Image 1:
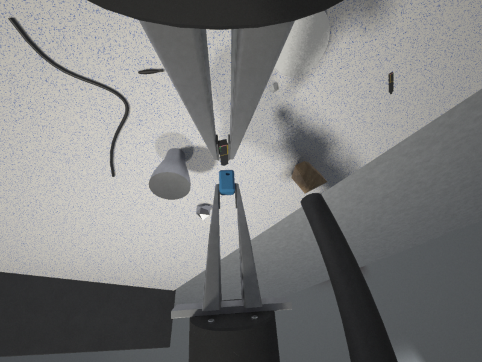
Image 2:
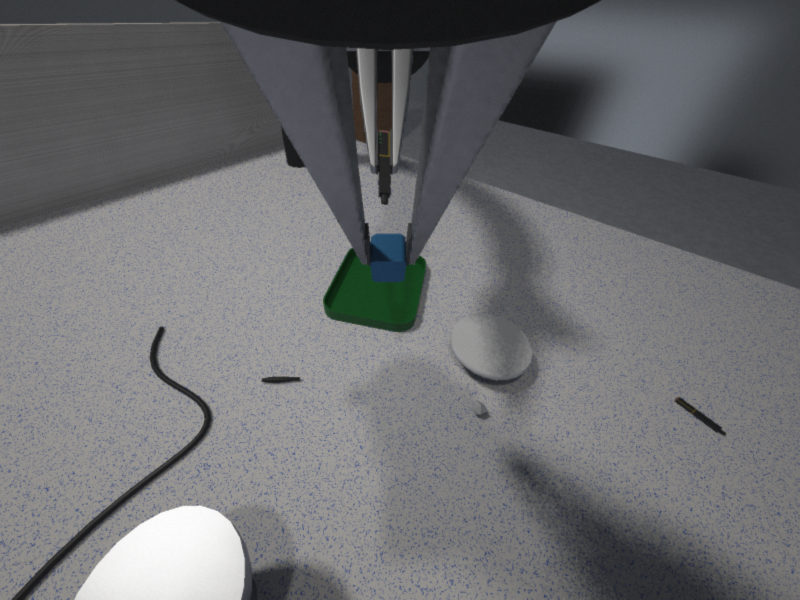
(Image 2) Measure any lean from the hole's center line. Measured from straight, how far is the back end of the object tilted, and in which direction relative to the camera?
5°, toward the camera
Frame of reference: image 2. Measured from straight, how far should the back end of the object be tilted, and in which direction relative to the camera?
5°, away from the camera
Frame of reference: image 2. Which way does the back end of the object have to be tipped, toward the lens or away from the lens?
Away from the lens
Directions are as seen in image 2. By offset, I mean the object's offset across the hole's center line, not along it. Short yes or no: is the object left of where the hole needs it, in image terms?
Yes
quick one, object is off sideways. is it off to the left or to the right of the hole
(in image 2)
to the left
